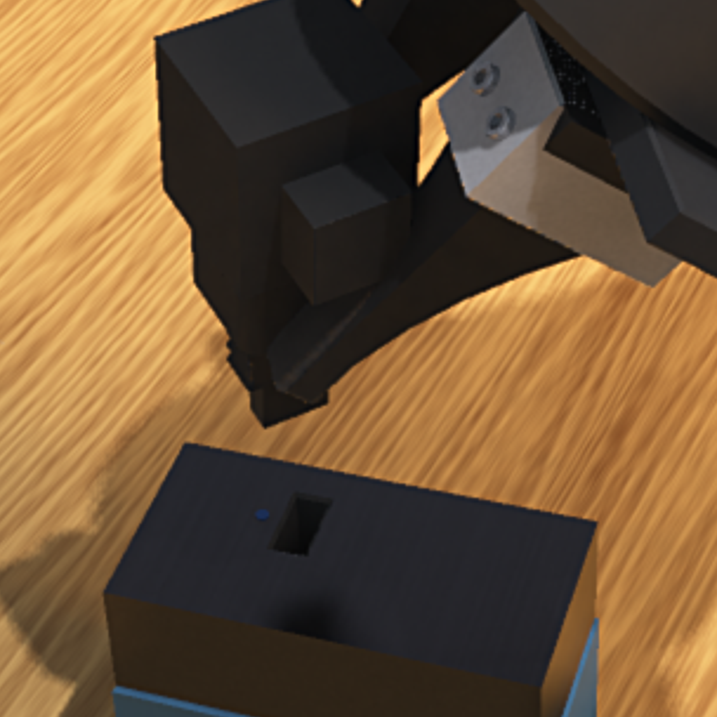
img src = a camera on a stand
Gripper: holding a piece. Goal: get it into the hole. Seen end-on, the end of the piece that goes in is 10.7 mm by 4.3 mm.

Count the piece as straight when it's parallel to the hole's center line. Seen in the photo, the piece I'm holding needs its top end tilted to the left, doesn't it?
Yes
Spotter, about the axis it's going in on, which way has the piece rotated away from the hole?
Clockwise
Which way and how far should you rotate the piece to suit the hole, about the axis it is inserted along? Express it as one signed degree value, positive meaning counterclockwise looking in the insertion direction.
+44°
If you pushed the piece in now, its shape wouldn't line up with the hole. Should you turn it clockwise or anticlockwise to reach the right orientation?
Turn it anticlockwise.
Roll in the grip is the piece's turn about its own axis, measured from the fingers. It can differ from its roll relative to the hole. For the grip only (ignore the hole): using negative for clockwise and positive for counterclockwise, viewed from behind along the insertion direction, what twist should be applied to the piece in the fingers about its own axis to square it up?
-18°
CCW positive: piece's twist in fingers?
+18°
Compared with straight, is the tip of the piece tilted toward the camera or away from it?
The tip is tilted 8° away from the camera.
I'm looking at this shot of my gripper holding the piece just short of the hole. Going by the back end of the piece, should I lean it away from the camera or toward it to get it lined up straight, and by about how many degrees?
Away from the camera, 8°
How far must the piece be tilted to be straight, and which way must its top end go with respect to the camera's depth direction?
8 degrees, top end away from the camera
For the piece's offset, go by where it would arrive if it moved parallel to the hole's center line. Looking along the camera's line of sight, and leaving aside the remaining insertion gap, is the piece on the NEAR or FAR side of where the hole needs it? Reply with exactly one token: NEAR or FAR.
FAR
